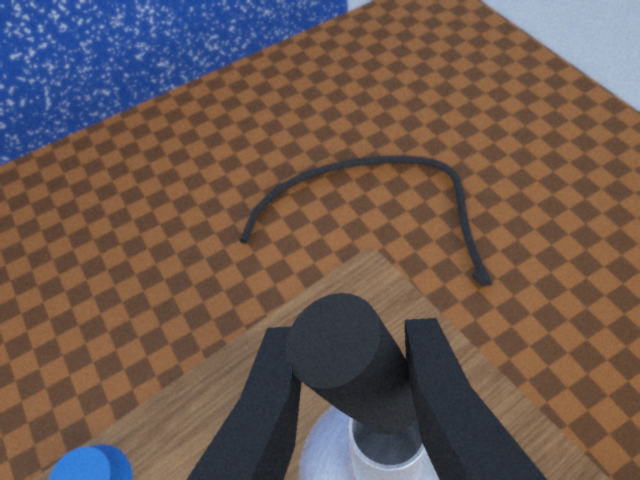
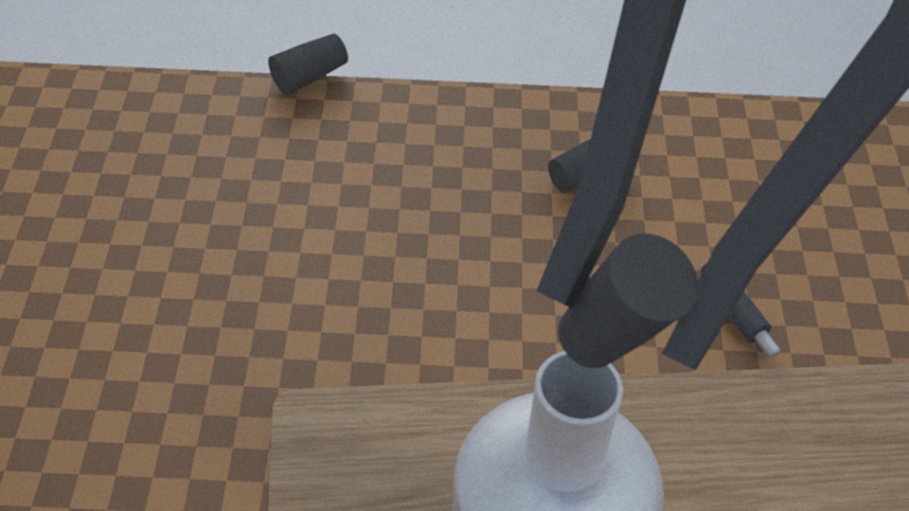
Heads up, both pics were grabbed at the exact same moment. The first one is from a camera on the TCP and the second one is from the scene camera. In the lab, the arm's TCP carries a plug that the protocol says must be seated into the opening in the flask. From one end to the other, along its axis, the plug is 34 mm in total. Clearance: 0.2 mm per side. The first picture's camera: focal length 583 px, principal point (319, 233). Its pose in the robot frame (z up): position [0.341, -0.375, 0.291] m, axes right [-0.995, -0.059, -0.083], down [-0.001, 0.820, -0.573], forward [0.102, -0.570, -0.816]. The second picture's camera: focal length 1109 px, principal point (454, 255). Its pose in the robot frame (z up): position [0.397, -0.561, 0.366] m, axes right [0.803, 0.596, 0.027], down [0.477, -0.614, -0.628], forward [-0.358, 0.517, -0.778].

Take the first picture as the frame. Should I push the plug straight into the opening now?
Not yet. Swing the plug's back end 20 deg right, pivoting on its bottom. Then slide it straight in.
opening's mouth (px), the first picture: (388, 427)
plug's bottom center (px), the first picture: (389, 400)
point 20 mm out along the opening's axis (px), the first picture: (389, 401)
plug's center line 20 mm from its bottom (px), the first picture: (358, 367)
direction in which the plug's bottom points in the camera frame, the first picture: [0.41, 0.56, 0.72]
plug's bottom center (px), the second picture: (589, 336)
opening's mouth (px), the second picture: (579, 385)
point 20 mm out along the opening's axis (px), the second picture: (589, 339)
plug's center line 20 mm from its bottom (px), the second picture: (625, 302)
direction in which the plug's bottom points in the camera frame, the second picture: [-0.28, 0.42, 0.86]
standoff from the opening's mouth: 21 mm
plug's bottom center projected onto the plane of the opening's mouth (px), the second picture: (579, 385)
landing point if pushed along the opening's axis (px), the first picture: (388, 427)
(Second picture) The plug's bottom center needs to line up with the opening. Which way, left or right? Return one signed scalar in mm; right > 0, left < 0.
0
